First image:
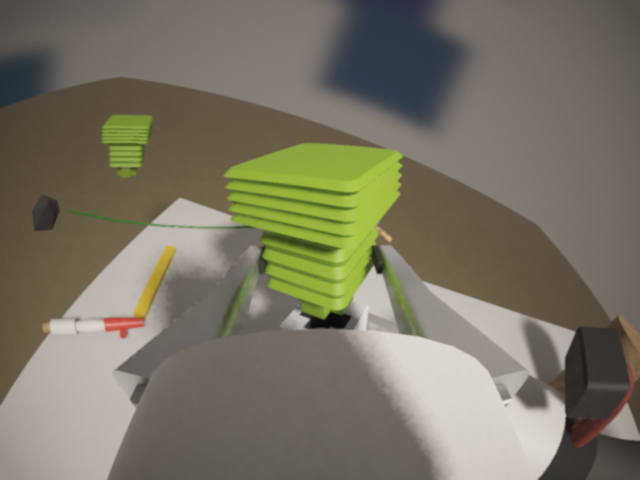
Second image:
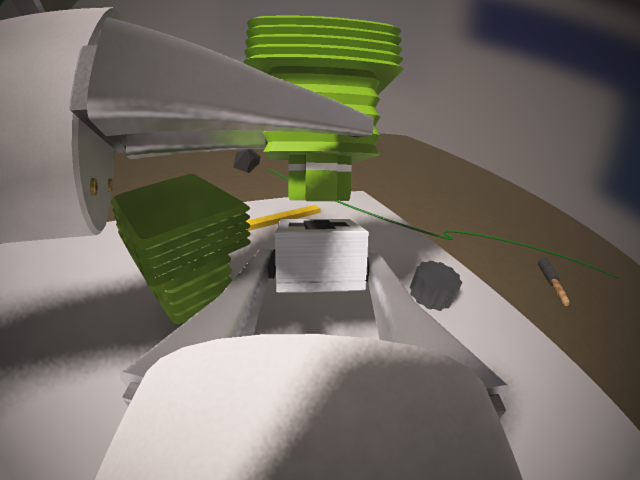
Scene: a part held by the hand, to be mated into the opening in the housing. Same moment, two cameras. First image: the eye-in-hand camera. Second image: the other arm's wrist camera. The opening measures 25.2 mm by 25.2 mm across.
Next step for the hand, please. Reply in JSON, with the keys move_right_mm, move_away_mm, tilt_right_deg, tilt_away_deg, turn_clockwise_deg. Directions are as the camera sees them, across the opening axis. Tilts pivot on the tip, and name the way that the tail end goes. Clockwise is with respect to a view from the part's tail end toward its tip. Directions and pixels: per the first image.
{"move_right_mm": 0.0, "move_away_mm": 0.0, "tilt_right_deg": 0, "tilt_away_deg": 0, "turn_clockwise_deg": 0}
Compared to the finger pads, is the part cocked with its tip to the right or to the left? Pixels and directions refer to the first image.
right
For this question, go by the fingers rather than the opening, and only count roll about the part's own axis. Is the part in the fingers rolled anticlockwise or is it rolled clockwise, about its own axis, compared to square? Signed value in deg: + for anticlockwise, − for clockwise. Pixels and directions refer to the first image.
-29
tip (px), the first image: [325, 300]
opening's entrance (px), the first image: [325, 315]
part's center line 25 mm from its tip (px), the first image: [324, 258]
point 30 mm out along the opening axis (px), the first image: [324, 268]
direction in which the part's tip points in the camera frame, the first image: [0.03, 0.88, 0.48]
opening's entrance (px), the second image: [318, 224]
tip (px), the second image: [318, 199]
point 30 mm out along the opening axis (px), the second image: [319, 153]
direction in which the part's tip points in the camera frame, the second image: [-0.01, 0.98, 0.20]
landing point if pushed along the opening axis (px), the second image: [318, 224]
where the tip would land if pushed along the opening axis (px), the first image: [325, 315]
